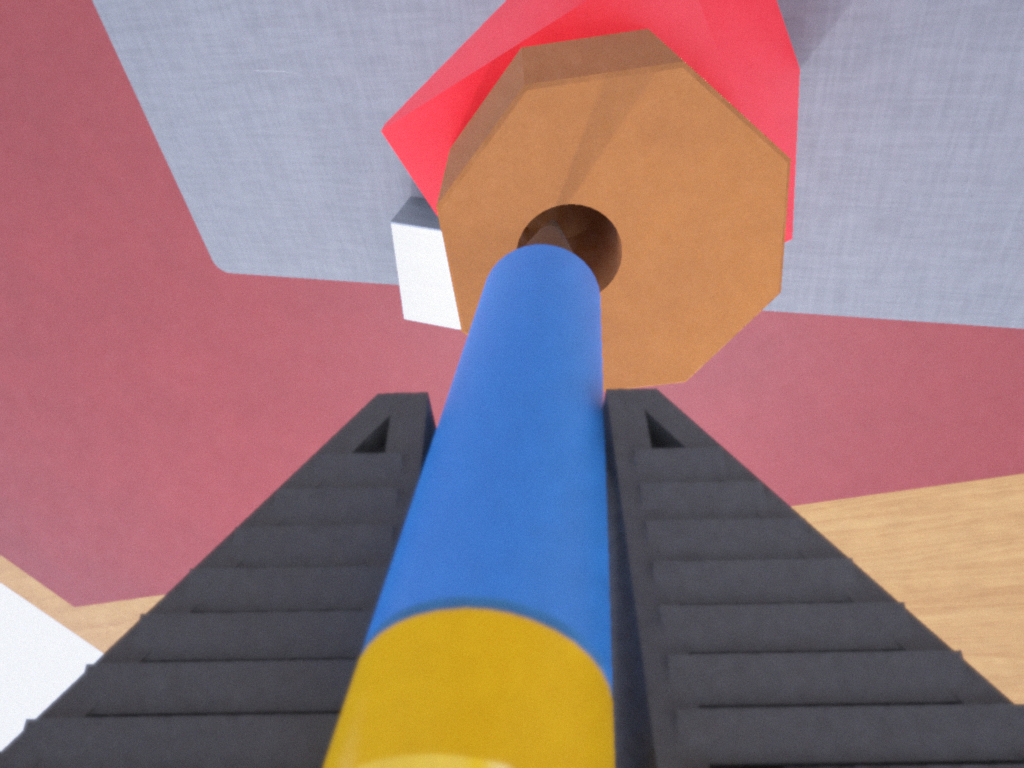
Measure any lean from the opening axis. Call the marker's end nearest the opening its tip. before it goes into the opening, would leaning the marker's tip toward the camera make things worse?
no
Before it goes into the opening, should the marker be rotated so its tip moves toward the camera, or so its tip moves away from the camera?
It should be rotated so its tip moves toward the camera.
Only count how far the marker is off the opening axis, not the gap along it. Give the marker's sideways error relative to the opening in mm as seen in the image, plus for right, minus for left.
-2.1 mm
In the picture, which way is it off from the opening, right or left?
left
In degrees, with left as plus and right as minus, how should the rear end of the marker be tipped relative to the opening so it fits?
-5°
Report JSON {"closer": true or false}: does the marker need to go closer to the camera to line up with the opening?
{"closer": false}
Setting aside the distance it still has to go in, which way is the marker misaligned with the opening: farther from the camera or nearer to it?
Nearer
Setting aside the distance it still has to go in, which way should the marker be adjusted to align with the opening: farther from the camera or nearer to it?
Farther
